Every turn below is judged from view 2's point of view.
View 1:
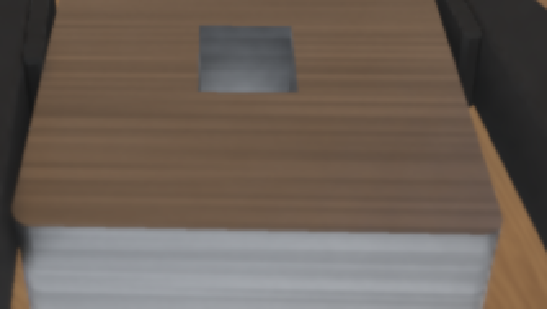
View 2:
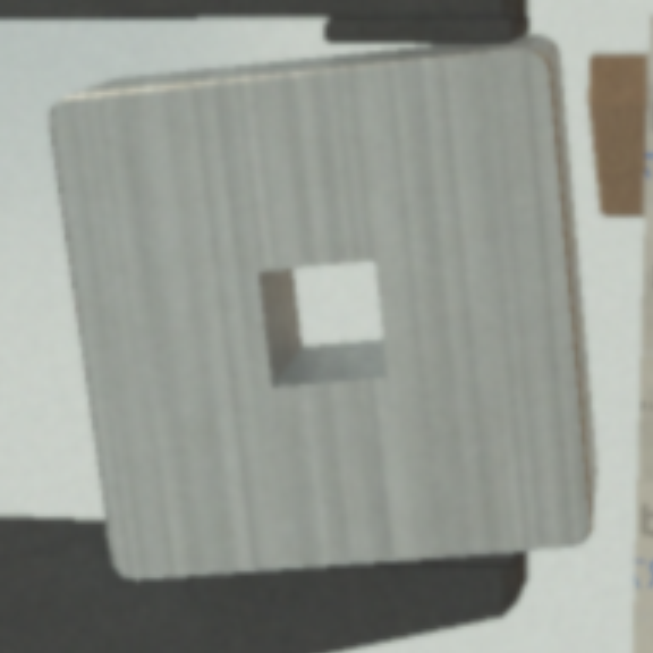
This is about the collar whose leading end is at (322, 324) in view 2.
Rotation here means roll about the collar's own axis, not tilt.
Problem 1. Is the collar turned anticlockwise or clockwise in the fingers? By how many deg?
anticlockwise, 5.4 degrees

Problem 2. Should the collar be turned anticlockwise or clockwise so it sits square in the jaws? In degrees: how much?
clockwise, 5.4 degrees
